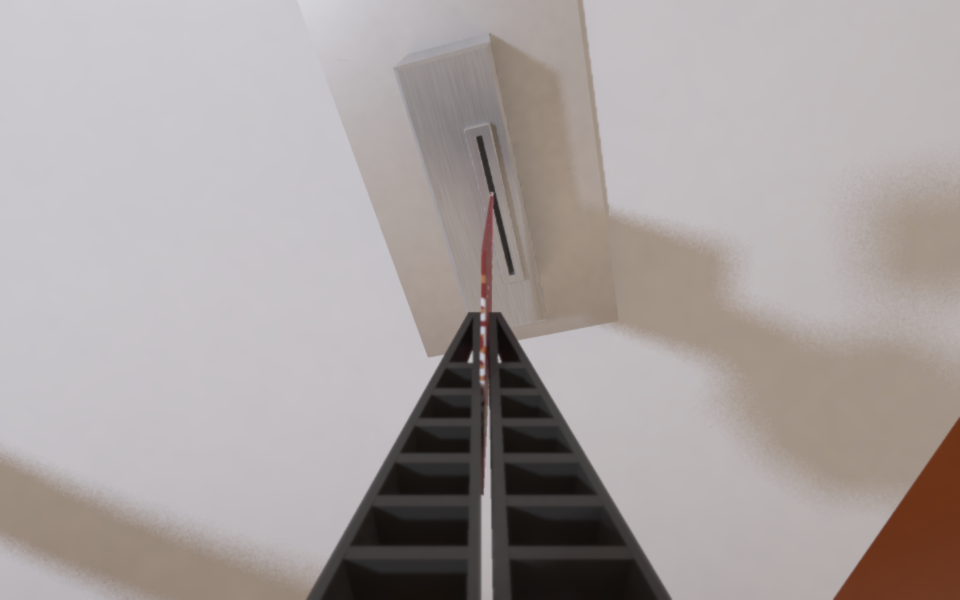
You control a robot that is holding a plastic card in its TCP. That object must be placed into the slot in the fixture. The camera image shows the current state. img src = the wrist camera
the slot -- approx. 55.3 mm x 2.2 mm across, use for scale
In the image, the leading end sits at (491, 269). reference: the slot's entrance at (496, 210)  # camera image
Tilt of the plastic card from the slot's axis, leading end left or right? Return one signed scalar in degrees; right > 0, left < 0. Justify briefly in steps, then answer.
Leading end at (491, 269)
50 mm back along its center line: (487, 319)
If it were straight, that would be at (492, 355)
The difference has a component of 4.1 px left
At about 3.73 px/mm, that's 4.1 / 3.73 = 1.1 mm
Its tail end leans asin(1.1 / 50) = 1° that way, so its leading end points right
=> 1

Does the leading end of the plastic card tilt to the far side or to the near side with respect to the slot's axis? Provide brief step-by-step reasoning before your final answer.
If it were straight, the plastic card would be seen about 28° from end-on
It's seen about 15° from end-on
Its tail end leans 28 - 15 = 13° to the near side, so its leading end points to the far side
=> Far side

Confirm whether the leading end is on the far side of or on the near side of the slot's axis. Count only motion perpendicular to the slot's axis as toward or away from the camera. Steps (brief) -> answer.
Leading end at (491, 269), slot at (496, 210)
Gap along the axis ≈ 17.7 mm
Pushed straight in, it lands at (490, 248)
Its miss has a component of 37.0 px to the far side
Scale that way ≈ 2.47 px/mm
Offset = 37.0 / 2.47 = 15.0 mm
=> Far side

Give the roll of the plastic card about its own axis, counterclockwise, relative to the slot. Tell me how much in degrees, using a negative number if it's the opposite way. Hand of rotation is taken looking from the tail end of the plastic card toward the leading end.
-14
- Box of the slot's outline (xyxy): [475, 135, 514, 275]
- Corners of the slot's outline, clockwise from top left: (475, 137), (482, 135), (514, 274), (509, 275)
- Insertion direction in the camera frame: [0.01, -0.51, 0.86]
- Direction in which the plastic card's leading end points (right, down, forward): [0.04, -0.32, 0.95]
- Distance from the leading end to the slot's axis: 15.2 mm
